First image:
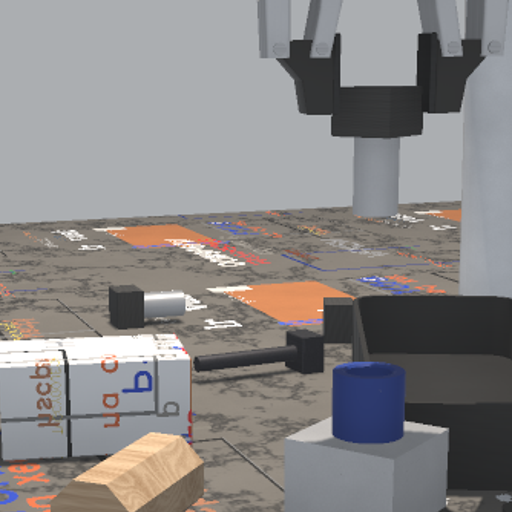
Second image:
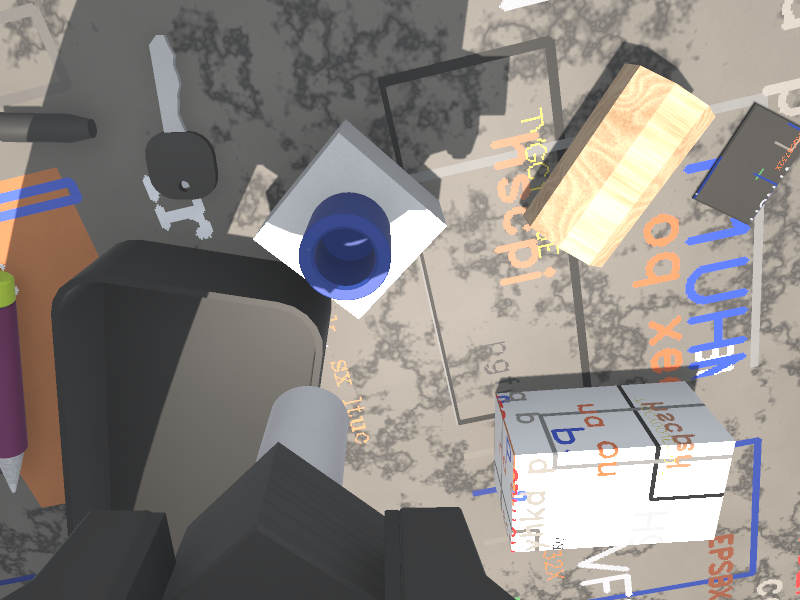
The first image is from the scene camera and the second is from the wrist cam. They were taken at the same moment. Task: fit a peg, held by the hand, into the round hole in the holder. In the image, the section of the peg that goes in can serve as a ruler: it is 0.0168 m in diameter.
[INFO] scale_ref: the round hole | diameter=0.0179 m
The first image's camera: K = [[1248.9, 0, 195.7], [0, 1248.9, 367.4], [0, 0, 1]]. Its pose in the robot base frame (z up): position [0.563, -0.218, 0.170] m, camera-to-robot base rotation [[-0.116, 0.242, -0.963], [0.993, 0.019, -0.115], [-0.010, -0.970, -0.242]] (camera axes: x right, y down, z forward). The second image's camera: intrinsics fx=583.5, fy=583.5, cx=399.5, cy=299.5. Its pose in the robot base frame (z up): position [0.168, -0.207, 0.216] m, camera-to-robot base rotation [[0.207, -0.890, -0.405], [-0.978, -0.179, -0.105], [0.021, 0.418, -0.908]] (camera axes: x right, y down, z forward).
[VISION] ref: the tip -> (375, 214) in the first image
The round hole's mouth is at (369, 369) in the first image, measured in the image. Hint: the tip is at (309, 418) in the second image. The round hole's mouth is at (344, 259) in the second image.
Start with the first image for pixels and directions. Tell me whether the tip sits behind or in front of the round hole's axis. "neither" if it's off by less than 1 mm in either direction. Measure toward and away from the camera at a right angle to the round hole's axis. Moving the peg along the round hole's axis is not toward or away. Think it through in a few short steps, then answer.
The first image: tip at (375, 214), round hole at (369, 369)
The second image: tip at (309, 418), round hole at (344, 259)
Let g be the gap along the axis, d the offset away from the first image's camera, and s the offset to the right in the first image
s ≈ 0.8 mm
In the first image it looks 58.4 mm out along the axis: 0.97 g + 0.24 d = 58.4
In the second image it looks 35.2 mm out along the axis: 0.36 g + 0.93 d - 0.02 s = 35.2
Solving: g = 56.2 mm, d = 16.1 mm
So: behind
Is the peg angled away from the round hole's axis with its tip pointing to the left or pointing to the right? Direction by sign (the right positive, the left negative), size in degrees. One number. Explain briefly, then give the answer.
Tip at (375, 214)
30 mm back along its center line: (377, 132)
If it were straight, that would be at (377, 132)
The difference has a component of 0.1 px to the left
At about 2.74 px/mm, that's 0.1 / 2.74 = 0.0 mm
Its back end leans asin(0.0 / 30) = 0° that way
So: 0
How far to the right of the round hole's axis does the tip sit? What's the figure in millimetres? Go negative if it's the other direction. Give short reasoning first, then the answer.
Tip at (375, 214), round hole at (369, 369)
Gap along the axis ≈ 56.2 mm
Pushed straight in, it lands at (371, 359)
Its miss has a component of 2.2 px to the right
Scale that way ≈ 2.66 px/mm
Offset = 2.2 / 2.66 = 0.8 mm
So: 0.8
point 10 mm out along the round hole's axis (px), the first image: (369, 343)
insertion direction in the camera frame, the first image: [0.01, 0.97, 0.24]
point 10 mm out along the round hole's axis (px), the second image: (342, 271)
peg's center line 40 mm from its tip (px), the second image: (278, 576)
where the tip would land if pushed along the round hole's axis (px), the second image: (331, 307)
